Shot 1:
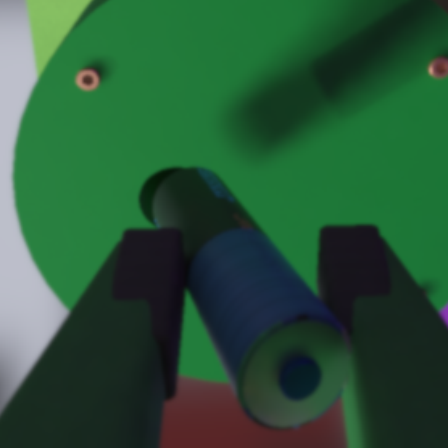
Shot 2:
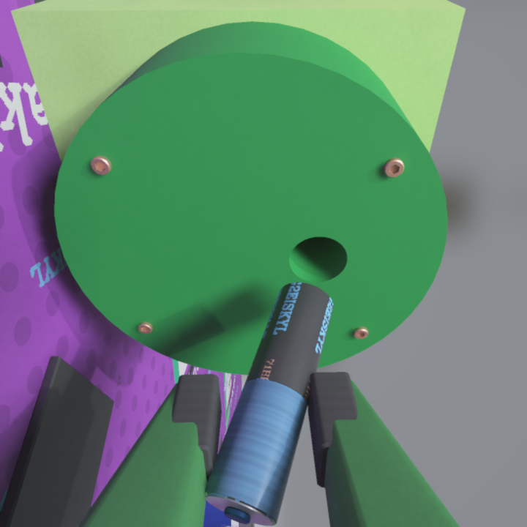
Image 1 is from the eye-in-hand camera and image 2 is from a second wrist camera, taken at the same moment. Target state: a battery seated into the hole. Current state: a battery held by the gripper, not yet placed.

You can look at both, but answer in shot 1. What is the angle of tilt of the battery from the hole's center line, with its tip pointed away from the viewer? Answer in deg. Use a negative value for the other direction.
+11
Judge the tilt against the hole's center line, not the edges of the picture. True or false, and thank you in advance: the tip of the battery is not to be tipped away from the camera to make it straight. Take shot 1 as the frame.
True
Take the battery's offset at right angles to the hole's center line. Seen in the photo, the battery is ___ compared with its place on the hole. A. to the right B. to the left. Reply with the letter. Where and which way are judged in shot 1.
A
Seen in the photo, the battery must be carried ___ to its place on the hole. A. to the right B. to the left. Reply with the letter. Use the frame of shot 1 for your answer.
B
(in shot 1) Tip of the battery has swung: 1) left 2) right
1
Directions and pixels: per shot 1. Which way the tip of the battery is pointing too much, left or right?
It points too much to the left.
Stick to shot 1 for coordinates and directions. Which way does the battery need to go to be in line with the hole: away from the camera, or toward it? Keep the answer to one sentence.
It needs to go away from the camera.
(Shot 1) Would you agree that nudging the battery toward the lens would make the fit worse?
Yes
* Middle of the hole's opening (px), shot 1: [177, 200]
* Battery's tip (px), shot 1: [190, 202]
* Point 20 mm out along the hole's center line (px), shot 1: [171, 264]
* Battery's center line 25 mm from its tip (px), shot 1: [231, 267]
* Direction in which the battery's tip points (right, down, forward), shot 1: [-0.33, -0.17, 0.93]
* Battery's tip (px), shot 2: [306, 299]
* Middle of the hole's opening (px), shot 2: [318, 260]
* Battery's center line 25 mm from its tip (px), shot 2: [278, 387]
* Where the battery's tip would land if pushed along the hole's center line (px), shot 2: [304, 275]
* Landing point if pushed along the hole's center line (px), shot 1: [192, 176]
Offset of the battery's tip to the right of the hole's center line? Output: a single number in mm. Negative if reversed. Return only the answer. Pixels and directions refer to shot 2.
-3.9
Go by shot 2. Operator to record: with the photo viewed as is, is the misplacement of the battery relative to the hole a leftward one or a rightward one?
Leftward
